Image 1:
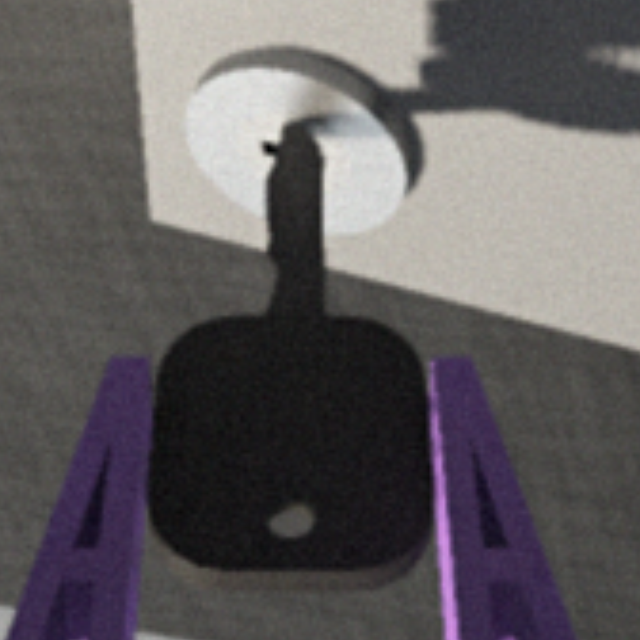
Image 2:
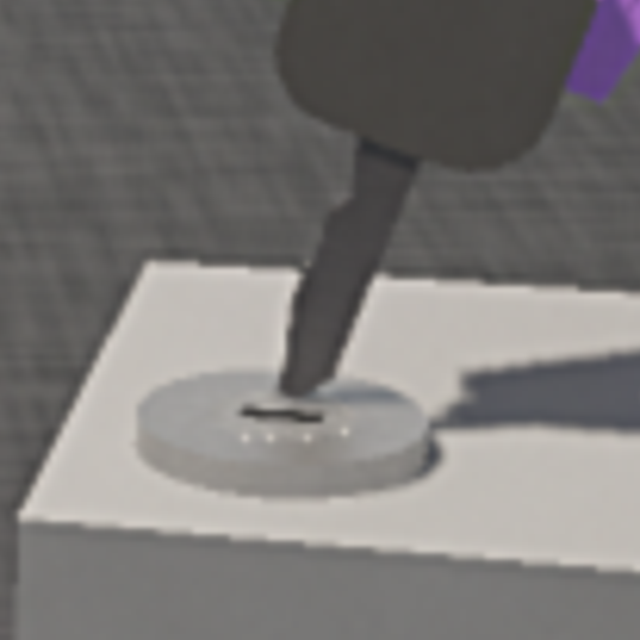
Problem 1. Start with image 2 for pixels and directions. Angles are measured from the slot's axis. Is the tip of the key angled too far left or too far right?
Too far left
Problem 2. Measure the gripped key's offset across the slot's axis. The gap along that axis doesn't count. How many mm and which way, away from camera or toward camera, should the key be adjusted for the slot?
4.2 mm toward the camera.
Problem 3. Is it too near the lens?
No
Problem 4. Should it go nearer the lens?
Yes
